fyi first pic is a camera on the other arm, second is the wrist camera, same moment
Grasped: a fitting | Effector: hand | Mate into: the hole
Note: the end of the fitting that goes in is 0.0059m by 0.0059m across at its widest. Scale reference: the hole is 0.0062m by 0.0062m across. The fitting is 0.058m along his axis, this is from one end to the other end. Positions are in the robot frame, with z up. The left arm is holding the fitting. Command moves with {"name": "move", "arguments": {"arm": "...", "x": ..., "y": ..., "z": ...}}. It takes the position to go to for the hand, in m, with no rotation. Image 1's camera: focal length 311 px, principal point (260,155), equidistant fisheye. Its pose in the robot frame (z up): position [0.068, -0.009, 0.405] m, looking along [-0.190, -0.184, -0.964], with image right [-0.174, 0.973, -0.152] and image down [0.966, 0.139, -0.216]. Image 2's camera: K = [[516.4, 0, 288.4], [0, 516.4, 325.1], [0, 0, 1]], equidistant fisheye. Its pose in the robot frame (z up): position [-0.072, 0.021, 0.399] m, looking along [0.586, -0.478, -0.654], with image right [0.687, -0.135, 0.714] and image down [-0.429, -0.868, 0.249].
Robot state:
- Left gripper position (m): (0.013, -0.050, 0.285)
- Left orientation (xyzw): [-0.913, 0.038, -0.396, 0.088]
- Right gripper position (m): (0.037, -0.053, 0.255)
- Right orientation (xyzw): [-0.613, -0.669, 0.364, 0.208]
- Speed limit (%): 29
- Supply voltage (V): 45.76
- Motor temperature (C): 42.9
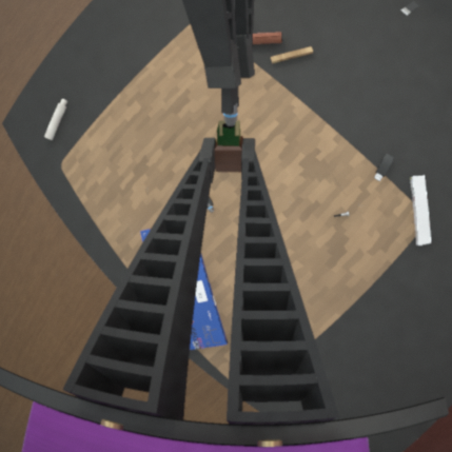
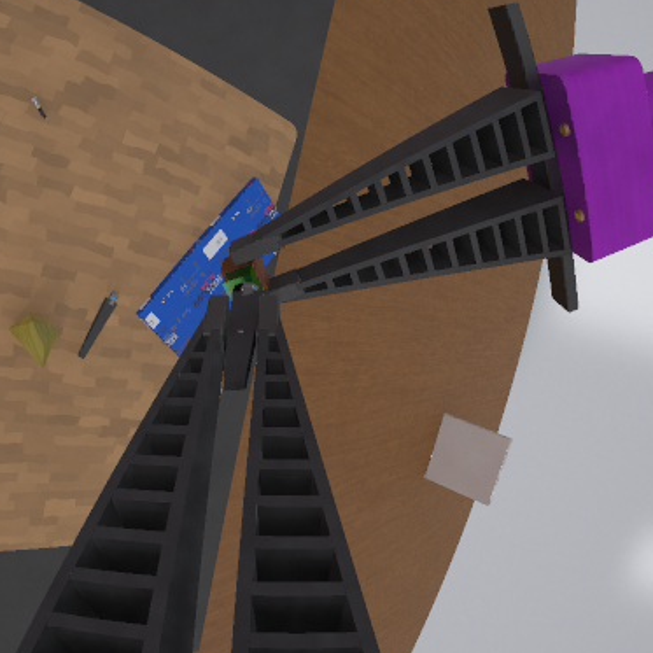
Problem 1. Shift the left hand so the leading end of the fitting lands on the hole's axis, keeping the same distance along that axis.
{"name": "move", "arguments": {"arm": "left", "x": 0.011, "y": -0.052, "z": 0.282}}
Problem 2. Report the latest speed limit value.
29%
